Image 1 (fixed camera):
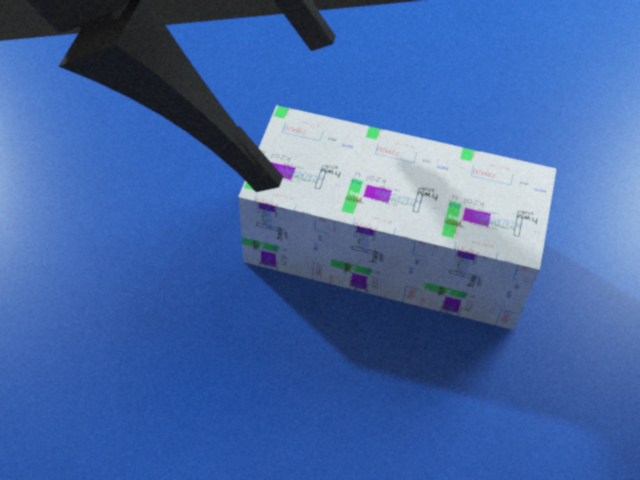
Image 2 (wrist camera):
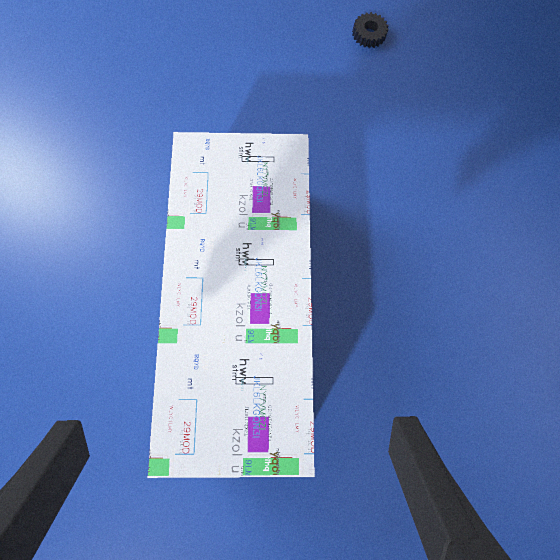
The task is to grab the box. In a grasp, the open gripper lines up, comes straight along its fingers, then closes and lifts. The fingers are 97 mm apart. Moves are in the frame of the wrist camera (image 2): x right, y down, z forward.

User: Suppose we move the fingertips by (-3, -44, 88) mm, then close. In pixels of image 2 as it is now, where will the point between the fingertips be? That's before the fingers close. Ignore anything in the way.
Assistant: (251, 290)

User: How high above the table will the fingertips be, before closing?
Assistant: 39 mm

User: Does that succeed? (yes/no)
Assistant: yes
